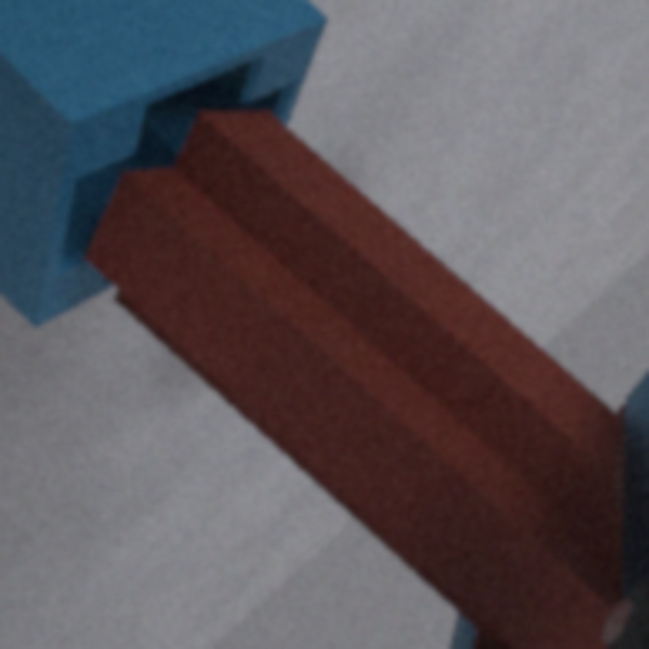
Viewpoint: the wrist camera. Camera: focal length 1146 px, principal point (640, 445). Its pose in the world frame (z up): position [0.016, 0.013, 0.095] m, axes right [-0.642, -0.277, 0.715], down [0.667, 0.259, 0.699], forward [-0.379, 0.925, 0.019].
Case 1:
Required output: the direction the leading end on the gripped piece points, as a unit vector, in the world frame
[0.01, 0.13, -0.99]
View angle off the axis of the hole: 67°

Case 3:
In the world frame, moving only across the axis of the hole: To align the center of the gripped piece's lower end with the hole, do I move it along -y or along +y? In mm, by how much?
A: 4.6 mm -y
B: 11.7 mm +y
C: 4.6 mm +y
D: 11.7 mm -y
A

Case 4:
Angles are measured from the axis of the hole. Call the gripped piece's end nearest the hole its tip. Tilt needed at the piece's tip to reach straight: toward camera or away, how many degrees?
Toward, 7°
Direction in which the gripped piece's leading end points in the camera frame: [-0.75, -0.65, 0.10]

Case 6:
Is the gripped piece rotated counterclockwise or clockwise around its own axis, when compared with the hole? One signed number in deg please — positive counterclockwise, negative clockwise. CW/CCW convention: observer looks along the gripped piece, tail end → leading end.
-21
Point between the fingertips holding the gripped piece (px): (595, 512)
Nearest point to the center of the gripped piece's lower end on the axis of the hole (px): (193, 186)

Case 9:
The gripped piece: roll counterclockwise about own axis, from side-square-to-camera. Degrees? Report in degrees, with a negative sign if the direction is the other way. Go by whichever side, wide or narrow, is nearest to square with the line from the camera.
32
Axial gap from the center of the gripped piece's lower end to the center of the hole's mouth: 2.4 mm
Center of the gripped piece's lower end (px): (190, 205)

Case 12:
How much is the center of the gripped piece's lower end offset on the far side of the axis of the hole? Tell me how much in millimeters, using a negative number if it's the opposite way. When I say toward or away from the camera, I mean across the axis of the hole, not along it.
4.2

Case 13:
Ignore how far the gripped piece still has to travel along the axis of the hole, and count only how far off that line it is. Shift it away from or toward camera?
Toward

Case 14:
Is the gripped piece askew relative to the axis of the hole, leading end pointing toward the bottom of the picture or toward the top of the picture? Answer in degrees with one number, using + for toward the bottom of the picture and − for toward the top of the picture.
3
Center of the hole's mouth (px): (180, 174)

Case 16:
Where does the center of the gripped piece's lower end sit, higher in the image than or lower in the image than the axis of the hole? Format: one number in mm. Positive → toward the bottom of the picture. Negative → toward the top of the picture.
2.2

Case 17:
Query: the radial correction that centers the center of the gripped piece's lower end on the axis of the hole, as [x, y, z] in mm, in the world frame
[-1.0, -4.6, 0.0]
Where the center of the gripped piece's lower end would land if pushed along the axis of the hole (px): (178, 193)
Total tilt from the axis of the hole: 8°
